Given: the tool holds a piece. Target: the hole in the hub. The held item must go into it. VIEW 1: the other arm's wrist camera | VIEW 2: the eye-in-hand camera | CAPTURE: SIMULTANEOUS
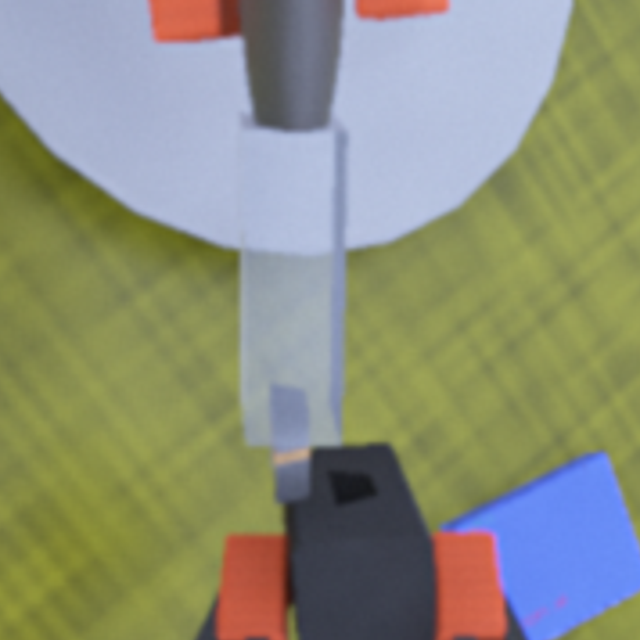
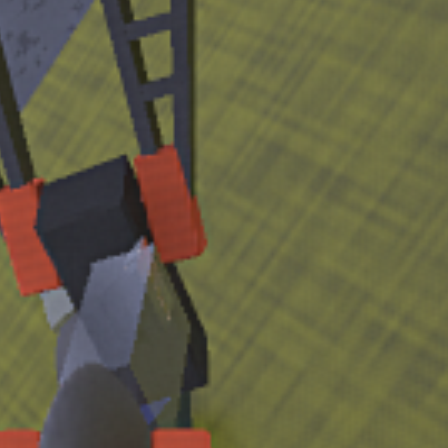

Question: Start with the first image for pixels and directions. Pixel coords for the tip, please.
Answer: (289, 485)
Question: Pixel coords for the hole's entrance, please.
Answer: (352, 486)
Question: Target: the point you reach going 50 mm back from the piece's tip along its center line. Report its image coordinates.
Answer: (291, 39)
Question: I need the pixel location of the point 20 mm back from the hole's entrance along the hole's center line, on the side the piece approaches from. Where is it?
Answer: (345, 329)
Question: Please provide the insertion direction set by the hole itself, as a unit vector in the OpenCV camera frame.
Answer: [0.04, 0.93, 0.37]
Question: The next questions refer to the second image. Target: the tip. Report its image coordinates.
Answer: (147, 271)
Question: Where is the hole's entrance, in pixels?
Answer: (122, 314)
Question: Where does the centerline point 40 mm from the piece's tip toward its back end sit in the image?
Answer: (117, 411)
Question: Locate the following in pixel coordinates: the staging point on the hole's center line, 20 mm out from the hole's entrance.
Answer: (116, 383)
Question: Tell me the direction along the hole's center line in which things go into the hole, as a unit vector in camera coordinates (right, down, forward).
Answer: [0.06, -0.63, 0.77]
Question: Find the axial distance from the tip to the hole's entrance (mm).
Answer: 3.3 mm
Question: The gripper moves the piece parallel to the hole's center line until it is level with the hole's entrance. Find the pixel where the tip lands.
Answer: (148, 260)
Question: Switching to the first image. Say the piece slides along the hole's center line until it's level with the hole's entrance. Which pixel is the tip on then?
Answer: (290, 512)
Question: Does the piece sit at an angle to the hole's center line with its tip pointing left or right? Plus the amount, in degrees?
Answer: left, 4°
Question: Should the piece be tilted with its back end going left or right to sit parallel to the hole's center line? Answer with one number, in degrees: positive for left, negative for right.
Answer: 4
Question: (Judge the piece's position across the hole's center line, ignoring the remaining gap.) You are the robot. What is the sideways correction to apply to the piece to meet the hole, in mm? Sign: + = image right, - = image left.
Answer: +7.8 mm
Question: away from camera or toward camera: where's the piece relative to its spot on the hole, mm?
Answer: toward camera, 8.9 mm
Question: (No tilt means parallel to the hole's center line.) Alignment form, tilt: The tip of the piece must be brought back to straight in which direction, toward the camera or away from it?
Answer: The tip must be brought back 3° toward the camera.
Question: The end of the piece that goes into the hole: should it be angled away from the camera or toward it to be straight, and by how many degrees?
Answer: Toward the camera, 3°
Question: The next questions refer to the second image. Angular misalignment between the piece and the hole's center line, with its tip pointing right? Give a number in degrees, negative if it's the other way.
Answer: 5
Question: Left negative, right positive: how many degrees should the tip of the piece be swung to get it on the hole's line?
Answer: -5°
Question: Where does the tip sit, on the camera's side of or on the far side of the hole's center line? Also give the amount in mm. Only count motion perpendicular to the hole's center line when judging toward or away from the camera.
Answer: camera's side, 11.2 mm
